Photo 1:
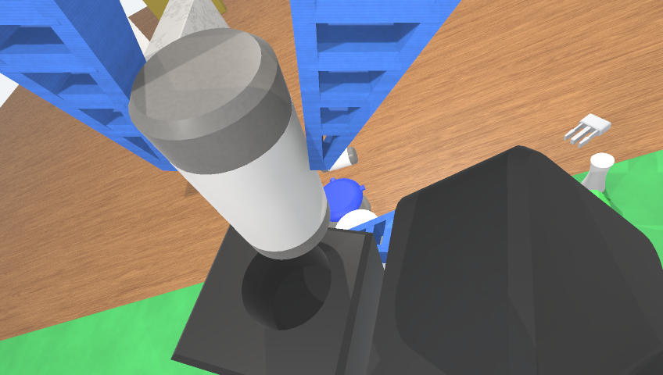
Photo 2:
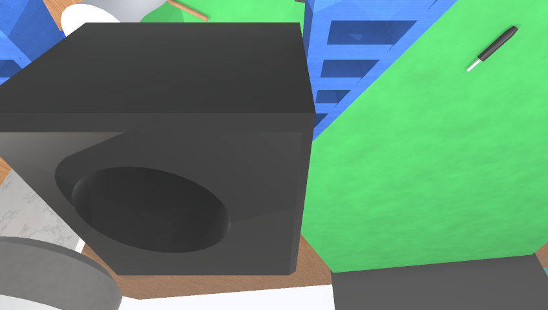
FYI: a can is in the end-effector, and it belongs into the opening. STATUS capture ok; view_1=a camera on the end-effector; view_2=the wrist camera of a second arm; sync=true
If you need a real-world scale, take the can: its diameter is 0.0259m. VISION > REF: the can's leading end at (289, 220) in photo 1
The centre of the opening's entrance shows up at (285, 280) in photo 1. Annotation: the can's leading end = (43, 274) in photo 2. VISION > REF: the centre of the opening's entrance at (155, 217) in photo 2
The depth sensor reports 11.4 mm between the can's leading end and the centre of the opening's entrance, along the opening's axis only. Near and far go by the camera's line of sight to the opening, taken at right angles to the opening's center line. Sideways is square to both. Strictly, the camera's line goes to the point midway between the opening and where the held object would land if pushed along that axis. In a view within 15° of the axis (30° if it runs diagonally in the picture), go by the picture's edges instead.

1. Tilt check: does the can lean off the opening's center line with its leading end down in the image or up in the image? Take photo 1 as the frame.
Up
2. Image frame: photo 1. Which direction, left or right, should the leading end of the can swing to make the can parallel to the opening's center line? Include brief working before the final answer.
Leading end at (289, 220)
50 mm back along its center line: (212, 95)
If it were straight, that would be at (196, 91)
The difference has a component of 18.1 px right
At about 5.15 px/mm, that's 18.1 / 5.15 = 3.5 mm
Its back end leans asin(3.5 / 50) = 4° that way, so its leading end points left
=> Right
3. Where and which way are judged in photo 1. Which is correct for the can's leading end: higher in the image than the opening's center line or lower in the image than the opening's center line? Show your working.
Leading end at (289, 220), opening at (285, 280)
Gap along the axis ≈ 11.4 mm
Pushed straight in, it lands at (301, 236)
Its miss has a component of 42.3 px up in the image
Scale that way ≈ 2.94 px/mm
Offset = 42.3 / 2.94 = 14.4 mm
=> Higher
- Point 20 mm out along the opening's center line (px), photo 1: (258, 255)
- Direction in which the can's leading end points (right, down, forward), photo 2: [-0.02, -0.65, 0.76]
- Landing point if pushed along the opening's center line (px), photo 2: (78, 216)
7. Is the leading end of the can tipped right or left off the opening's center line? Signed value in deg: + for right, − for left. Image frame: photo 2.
2
